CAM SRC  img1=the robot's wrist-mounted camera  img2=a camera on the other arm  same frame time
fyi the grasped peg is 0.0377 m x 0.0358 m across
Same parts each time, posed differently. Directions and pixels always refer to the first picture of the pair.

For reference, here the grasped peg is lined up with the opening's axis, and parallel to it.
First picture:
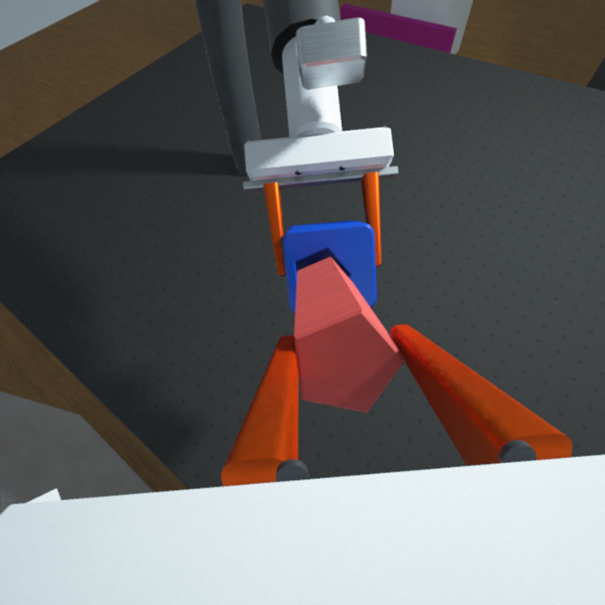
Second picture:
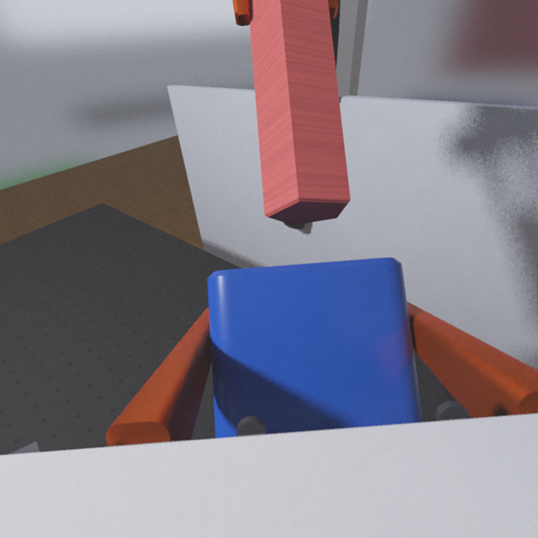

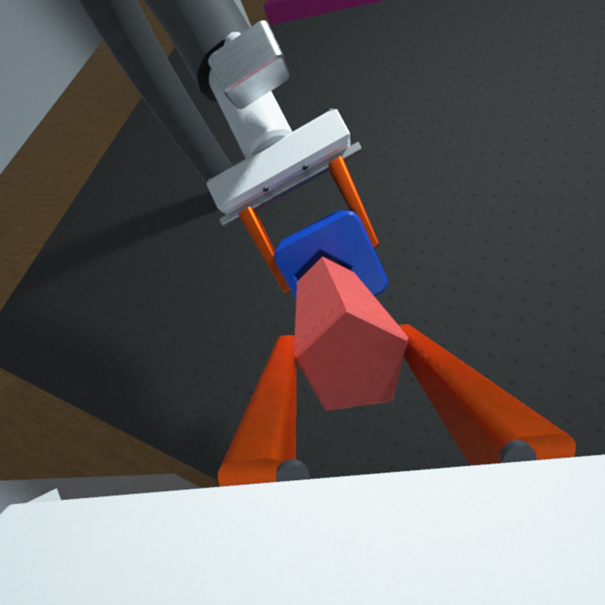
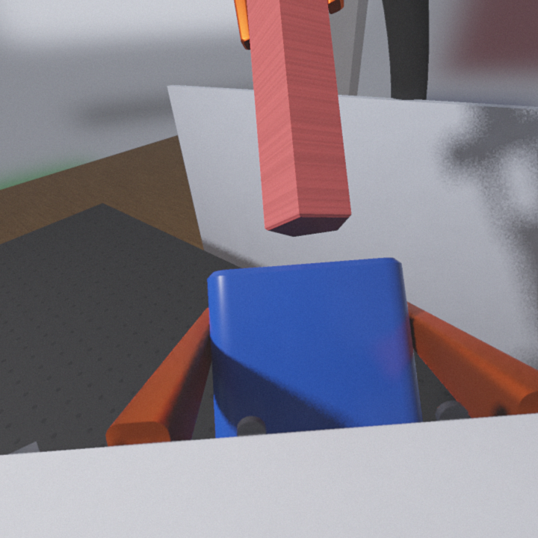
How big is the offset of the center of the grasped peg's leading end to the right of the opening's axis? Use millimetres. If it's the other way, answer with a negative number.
0.1

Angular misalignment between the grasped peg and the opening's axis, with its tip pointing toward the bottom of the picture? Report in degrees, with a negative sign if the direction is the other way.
0.2

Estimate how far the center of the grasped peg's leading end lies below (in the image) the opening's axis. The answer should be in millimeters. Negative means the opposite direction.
-0.5

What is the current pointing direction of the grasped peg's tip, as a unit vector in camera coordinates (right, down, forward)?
[-0.01, -0.27, 0.96]

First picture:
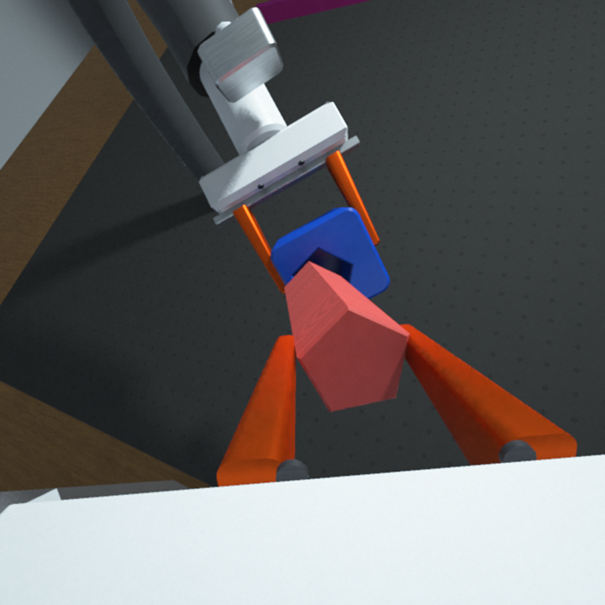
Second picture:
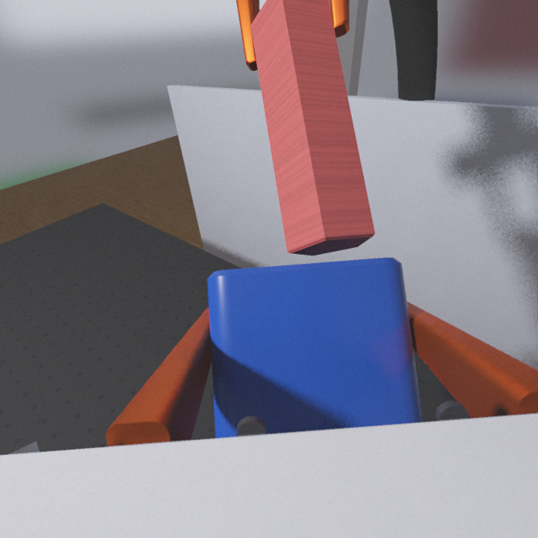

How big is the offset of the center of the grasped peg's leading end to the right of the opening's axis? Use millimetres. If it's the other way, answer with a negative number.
-7.4

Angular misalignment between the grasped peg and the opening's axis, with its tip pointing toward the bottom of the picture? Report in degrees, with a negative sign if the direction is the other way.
1.6

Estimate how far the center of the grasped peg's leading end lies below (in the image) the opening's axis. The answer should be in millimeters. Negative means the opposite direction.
4.9

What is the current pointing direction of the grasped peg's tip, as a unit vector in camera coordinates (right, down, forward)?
[-0.09, -0.24, 0.97]

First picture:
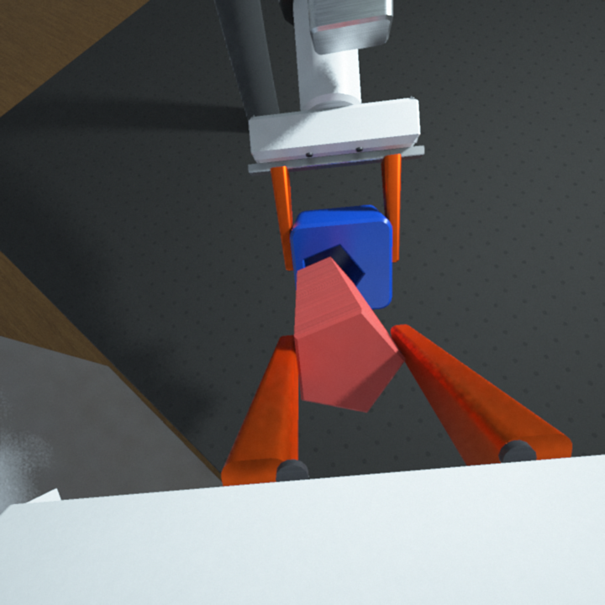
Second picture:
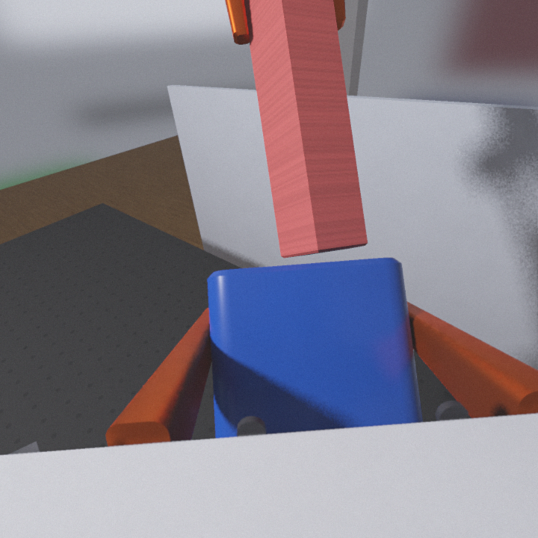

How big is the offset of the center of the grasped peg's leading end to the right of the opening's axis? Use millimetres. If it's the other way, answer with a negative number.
-5.9

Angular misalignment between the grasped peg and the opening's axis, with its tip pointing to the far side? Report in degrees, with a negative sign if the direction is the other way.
7.9

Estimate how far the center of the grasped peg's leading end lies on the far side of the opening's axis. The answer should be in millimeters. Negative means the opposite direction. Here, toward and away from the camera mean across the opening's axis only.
3.1

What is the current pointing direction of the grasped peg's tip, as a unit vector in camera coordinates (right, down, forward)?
[-0.01, -0.27, 0.96]

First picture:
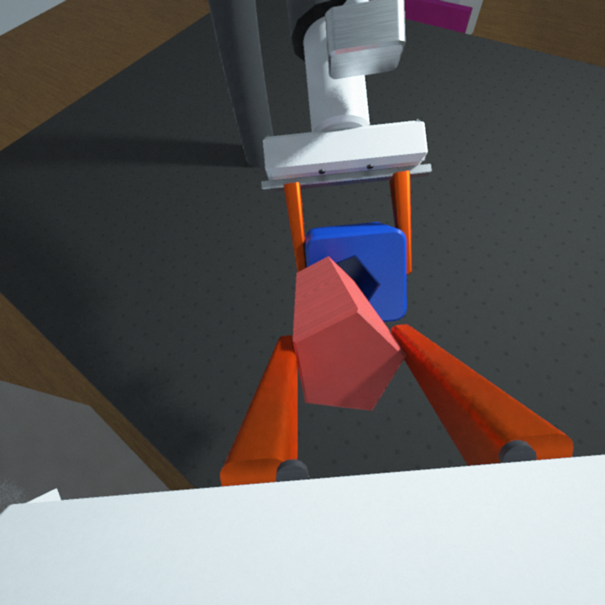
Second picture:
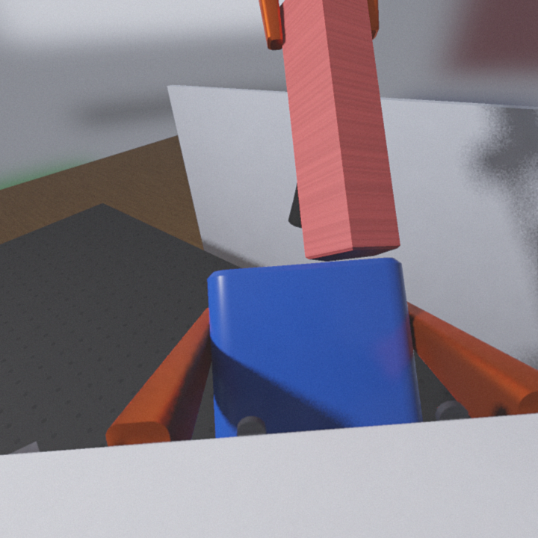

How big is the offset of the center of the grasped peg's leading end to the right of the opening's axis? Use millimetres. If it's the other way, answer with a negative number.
-14.3

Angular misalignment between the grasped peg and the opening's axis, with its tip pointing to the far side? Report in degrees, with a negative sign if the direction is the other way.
1.5

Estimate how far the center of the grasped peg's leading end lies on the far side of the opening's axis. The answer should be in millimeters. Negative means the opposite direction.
-7.7

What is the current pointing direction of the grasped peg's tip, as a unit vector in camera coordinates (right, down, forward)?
[-0.01, -0.27, 0.96]
